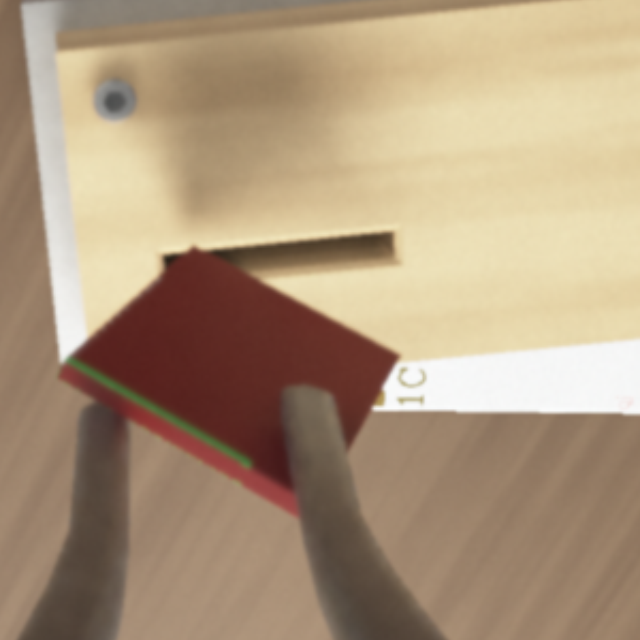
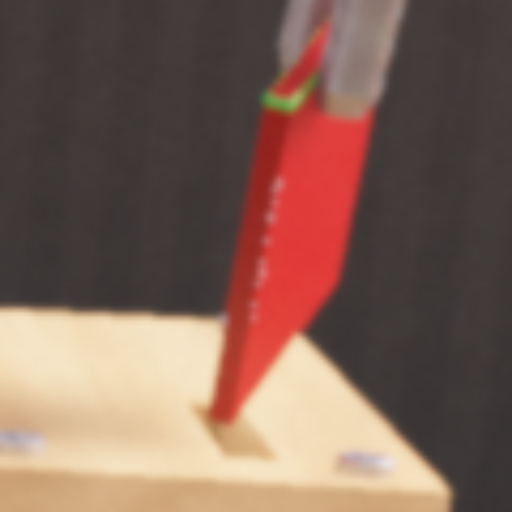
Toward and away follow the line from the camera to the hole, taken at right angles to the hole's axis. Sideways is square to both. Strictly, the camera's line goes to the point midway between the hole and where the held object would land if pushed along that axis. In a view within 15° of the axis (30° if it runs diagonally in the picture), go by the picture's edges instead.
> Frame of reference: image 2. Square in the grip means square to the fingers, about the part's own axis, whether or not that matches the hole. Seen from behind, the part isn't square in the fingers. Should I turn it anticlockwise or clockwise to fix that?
anticlockwise

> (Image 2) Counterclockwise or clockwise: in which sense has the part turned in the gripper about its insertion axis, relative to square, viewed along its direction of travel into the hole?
Clockwise

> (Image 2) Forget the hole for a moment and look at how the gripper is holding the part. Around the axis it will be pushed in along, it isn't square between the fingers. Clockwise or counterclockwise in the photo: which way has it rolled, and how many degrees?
clockwise, 27 degrees

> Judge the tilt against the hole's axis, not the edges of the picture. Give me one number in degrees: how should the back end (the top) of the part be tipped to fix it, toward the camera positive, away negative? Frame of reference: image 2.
-26°

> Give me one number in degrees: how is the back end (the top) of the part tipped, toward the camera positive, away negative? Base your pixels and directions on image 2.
+26°

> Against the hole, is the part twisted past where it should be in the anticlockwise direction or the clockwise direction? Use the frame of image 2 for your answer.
clockwise

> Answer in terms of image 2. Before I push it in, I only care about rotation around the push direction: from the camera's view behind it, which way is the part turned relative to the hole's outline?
Clockwise

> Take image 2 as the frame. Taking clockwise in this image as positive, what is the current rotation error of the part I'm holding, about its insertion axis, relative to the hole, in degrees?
+27°

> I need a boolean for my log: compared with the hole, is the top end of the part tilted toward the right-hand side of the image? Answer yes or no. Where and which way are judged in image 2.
yes

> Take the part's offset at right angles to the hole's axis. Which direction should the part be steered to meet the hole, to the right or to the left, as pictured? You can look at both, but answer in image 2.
It should be steered to the left.

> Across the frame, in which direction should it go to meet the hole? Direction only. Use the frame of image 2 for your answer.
left

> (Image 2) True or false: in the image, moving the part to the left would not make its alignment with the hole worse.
True
